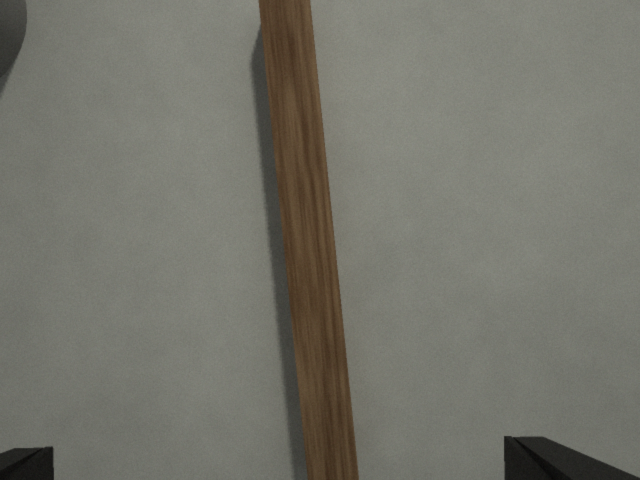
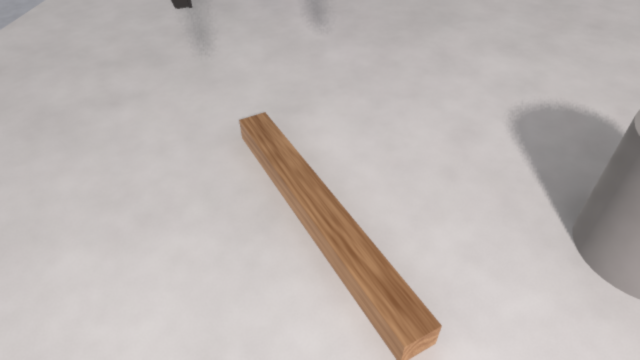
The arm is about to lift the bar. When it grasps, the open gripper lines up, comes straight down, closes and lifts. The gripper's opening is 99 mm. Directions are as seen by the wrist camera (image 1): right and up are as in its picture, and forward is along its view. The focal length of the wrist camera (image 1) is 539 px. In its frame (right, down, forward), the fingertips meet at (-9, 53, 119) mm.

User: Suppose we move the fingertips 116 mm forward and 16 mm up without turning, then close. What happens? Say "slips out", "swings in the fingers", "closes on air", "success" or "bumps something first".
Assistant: success
